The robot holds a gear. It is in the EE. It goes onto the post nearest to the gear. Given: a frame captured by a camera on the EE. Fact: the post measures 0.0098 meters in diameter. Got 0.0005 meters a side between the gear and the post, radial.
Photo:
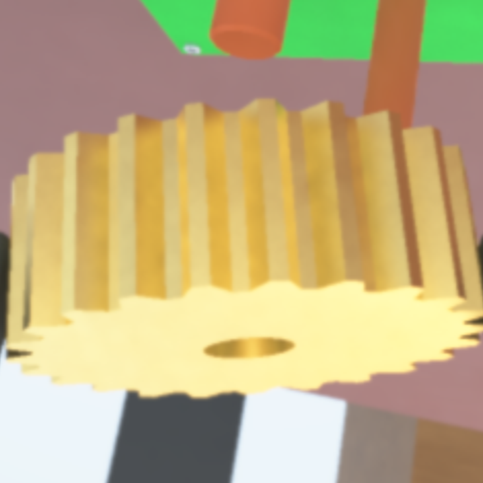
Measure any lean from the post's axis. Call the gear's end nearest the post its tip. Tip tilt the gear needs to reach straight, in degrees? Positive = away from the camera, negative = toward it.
-3°
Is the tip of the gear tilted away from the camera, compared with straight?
Yes
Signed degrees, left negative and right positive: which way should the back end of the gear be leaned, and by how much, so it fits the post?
-13°
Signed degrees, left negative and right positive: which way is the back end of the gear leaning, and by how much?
+13°
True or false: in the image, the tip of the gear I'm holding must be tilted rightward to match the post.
True
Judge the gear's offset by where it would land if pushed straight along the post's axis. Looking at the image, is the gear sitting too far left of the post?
No
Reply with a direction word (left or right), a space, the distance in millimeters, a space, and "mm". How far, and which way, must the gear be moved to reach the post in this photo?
left 3 mm
